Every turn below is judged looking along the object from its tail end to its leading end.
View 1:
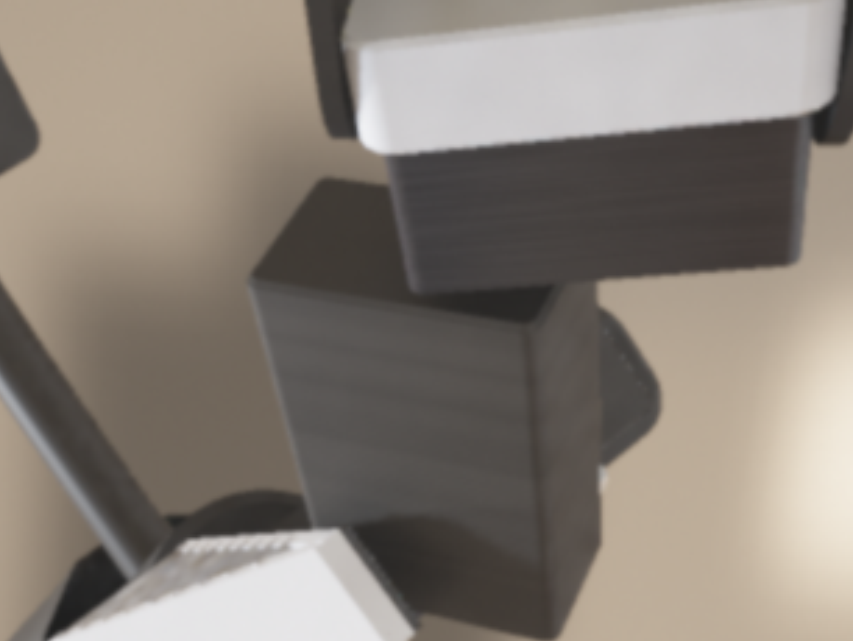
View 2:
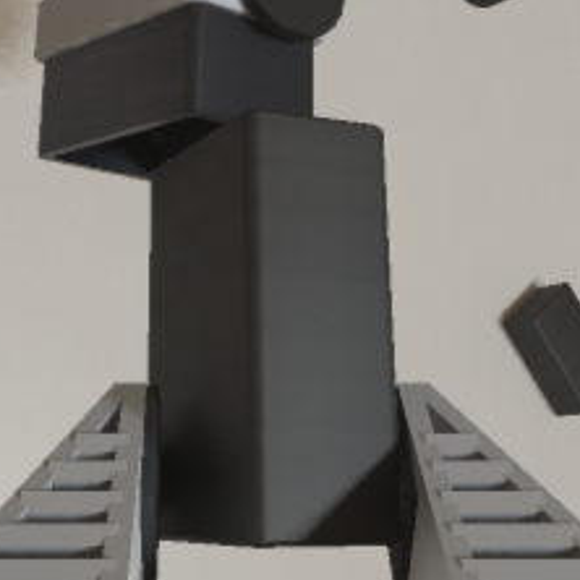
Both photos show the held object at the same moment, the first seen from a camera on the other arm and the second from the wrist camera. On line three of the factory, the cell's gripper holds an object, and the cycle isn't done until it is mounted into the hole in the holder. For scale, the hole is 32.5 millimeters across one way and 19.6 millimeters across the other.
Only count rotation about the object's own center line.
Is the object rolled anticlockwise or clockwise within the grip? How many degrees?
Clockwise, 24.0°
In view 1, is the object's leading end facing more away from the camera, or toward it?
Toward
